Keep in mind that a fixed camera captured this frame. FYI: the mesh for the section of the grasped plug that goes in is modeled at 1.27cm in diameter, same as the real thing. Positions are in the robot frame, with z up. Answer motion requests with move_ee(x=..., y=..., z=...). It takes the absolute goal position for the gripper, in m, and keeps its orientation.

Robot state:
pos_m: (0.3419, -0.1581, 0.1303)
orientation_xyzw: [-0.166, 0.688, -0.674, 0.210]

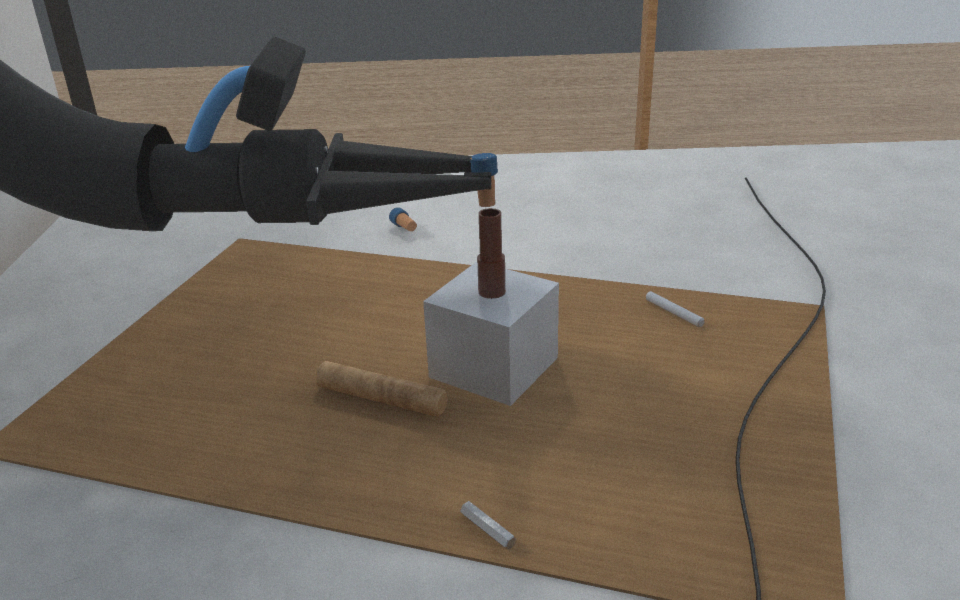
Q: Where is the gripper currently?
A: (0.3419, -0.1581, 0.1303)

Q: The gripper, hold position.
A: move_ee(x=0.3419, y=-0.1581, z=0.1303)
